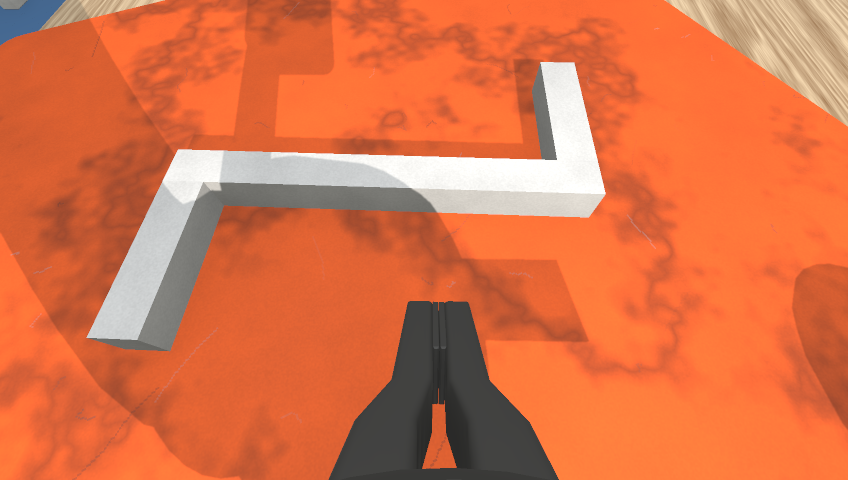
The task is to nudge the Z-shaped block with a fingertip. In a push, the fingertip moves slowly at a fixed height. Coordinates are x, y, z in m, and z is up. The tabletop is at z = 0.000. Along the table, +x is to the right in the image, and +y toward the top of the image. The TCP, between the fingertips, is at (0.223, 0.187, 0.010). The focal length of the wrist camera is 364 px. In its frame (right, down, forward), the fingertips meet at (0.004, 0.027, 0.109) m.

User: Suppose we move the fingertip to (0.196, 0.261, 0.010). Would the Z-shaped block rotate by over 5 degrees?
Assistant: No

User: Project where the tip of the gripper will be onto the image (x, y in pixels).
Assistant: (366, 144)
